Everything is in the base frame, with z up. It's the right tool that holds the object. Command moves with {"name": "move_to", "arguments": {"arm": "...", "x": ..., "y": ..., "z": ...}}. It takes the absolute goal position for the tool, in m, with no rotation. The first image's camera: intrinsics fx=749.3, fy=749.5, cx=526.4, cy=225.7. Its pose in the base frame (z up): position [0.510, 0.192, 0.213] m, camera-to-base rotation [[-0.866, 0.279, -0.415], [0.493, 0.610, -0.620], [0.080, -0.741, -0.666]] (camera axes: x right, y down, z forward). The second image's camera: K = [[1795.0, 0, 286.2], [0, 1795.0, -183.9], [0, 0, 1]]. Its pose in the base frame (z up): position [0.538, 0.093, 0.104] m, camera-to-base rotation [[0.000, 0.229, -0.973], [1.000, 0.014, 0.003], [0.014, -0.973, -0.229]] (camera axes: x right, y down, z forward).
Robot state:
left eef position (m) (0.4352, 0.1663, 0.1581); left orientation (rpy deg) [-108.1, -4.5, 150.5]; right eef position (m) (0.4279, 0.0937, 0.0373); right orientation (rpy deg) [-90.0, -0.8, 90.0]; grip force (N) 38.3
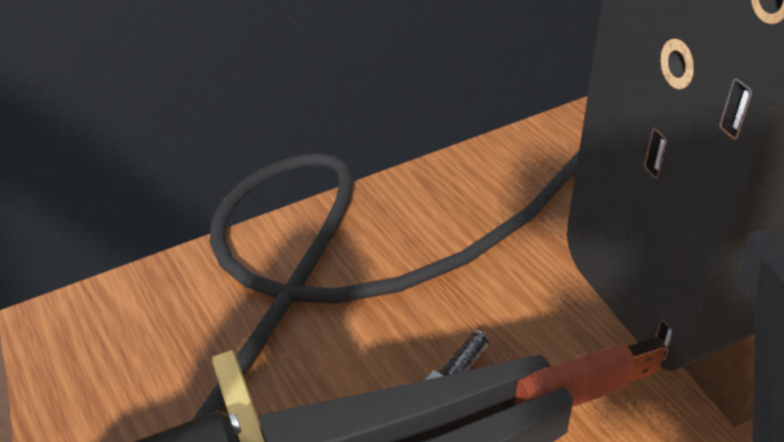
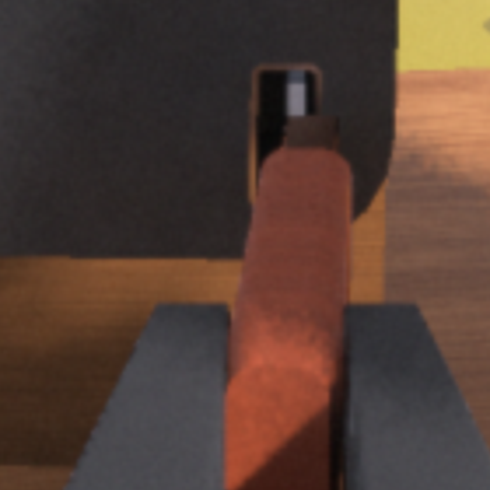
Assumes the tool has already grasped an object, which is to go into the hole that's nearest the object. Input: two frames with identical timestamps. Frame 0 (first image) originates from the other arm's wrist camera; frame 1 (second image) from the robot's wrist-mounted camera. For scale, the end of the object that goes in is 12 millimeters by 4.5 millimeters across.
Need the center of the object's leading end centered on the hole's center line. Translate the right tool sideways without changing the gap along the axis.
{"name": "move_to", "arguments": {"arm": "right", "x": 0.4279, "y": 0.0913, "z": 0.0399}}
